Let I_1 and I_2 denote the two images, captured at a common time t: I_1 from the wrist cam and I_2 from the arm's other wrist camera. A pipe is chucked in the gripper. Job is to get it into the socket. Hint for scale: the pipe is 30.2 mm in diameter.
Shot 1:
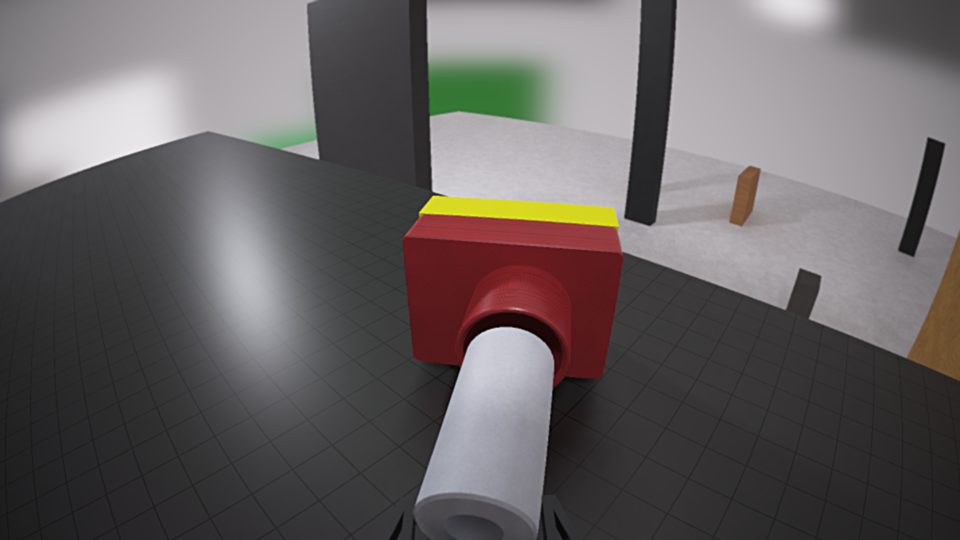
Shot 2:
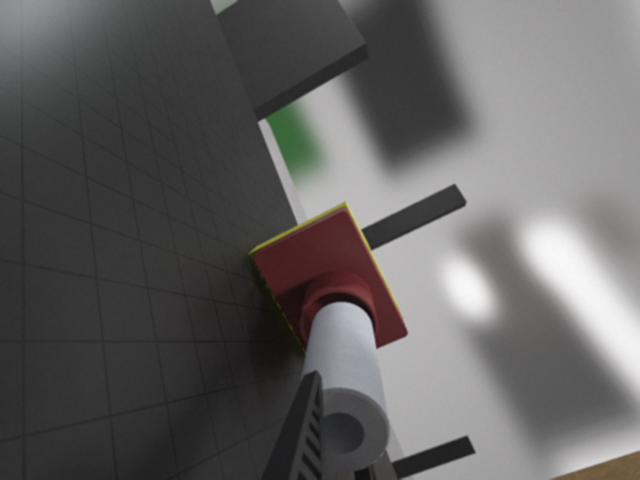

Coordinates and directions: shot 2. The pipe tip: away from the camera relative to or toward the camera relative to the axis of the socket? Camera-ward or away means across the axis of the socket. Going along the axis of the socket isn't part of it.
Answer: Toward

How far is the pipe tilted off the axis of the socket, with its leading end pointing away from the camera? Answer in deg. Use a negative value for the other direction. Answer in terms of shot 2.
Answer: 0

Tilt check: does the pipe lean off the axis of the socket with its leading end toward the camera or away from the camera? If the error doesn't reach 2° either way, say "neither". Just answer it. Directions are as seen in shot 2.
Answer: neither
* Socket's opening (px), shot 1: (511, 357)
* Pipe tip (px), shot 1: (509, 363)
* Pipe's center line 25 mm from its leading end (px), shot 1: (498, 416)
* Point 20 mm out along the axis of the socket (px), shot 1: (504, 395)
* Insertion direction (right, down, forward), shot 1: [0.18, -0.46, 0.87]
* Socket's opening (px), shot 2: (337, 326)
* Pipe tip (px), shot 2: (341, 330)
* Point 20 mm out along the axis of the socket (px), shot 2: (336, 347)
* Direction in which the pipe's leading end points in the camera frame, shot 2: [0.07, -0.21, 0.97]
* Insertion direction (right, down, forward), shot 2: [0.07, -0.21, 0.97]
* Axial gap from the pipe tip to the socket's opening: 7 mm
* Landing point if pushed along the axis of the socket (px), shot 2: (341, 324)
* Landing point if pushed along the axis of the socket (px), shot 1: (511, 351)

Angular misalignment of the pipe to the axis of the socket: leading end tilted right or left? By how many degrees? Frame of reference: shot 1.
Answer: 0°
